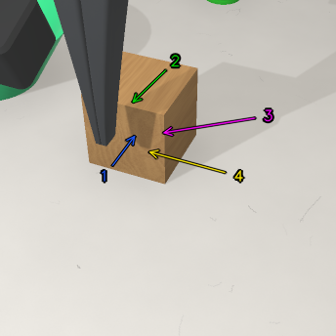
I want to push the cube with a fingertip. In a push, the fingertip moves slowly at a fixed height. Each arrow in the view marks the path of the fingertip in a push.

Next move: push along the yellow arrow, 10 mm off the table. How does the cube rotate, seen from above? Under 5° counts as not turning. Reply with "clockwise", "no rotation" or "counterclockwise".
clockwise
